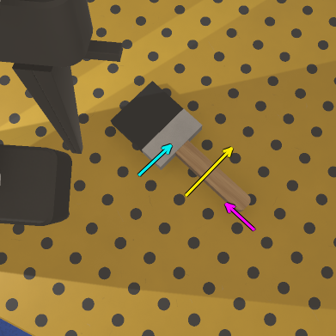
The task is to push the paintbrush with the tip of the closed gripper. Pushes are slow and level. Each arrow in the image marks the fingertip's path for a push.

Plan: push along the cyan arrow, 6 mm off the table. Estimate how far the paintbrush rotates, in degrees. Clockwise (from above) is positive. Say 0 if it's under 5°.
0
